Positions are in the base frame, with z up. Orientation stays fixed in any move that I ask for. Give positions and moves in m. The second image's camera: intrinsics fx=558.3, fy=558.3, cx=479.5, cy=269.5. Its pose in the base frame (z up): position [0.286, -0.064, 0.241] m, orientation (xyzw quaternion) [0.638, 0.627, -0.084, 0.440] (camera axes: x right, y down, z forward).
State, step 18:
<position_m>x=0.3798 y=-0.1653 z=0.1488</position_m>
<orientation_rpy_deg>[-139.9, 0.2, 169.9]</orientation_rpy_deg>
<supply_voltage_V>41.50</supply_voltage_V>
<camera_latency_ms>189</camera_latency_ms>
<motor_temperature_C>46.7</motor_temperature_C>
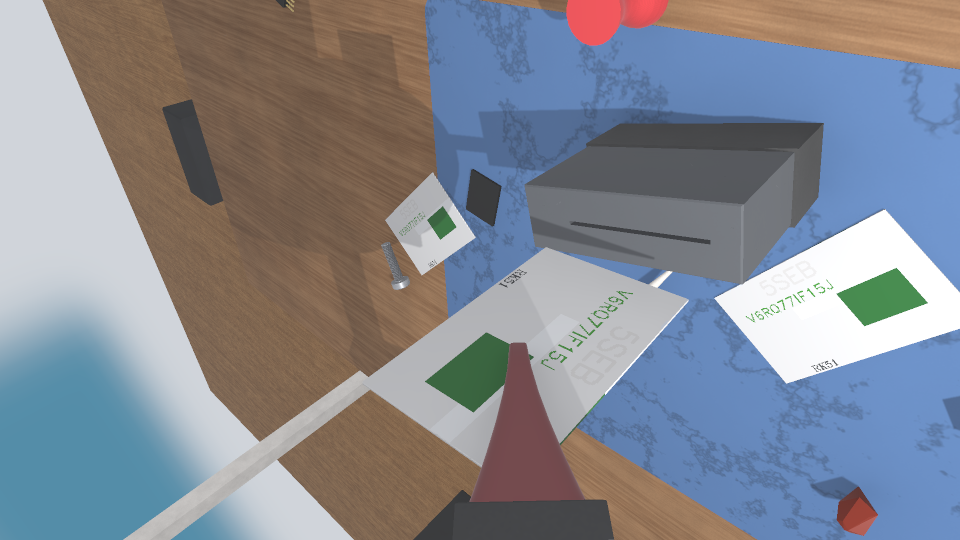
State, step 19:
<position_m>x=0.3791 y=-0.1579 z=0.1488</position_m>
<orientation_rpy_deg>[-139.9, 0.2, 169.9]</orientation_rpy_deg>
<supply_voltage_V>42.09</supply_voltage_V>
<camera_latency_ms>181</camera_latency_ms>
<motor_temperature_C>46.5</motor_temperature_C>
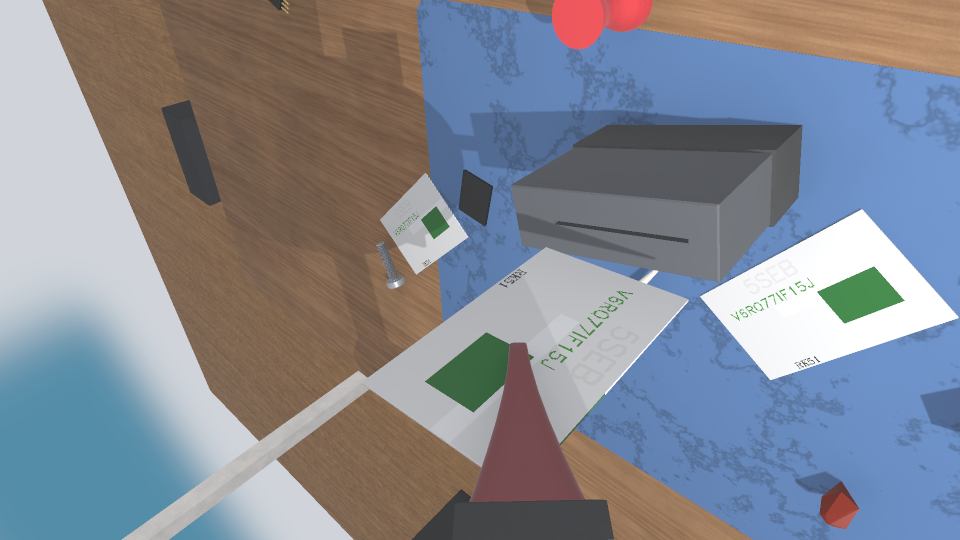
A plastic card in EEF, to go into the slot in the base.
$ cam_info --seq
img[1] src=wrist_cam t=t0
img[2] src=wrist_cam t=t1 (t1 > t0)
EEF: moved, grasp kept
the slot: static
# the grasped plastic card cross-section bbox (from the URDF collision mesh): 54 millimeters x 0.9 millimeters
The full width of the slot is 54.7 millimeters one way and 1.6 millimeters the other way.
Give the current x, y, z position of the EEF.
x=0.3791 y=-0.1579 z=0.1488

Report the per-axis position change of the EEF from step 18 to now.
x=-0.0007 y=0.0074 z=0.0000
